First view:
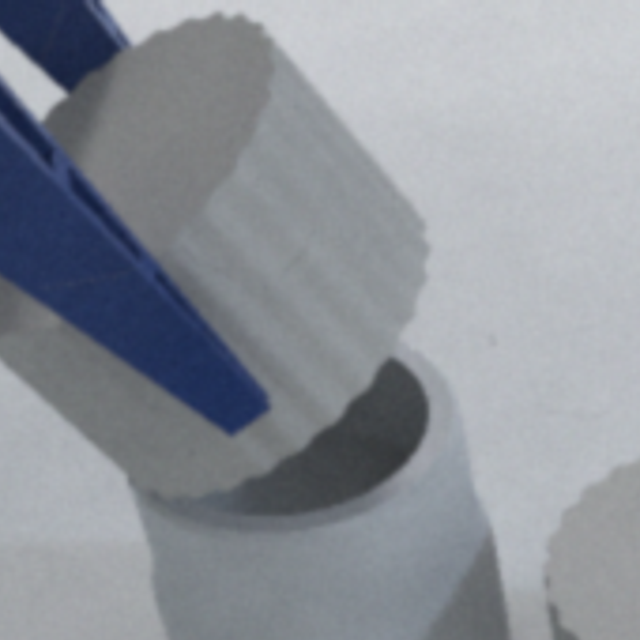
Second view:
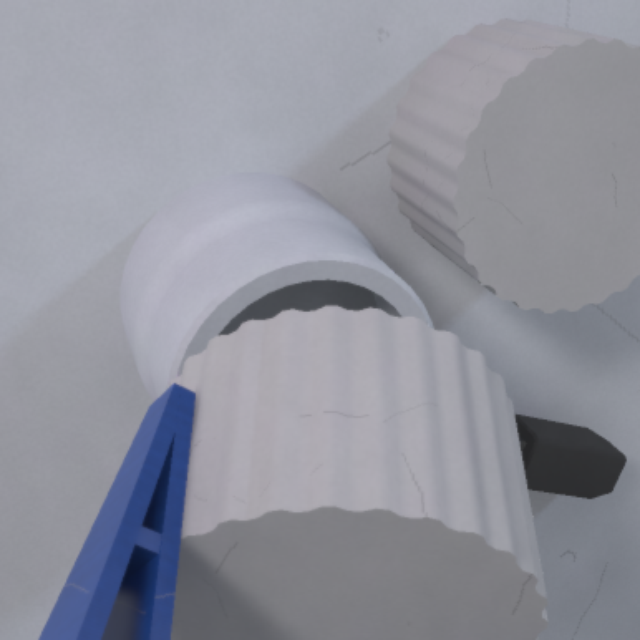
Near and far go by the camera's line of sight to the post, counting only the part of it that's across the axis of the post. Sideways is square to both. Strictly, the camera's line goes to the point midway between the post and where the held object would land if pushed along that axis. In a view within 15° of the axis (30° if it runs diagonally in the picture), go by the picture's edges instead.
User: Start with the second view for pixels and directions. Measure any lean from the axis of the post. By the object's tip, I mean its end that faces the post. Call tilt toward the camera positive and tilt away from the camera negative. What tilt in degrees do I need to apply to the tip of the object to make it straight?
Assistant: -10°

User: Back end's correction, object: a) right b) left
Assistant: a

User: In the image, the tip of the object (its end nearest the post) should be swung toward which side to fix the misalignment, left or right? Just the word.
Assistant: left

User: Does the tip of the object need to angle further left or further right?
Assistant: Further left
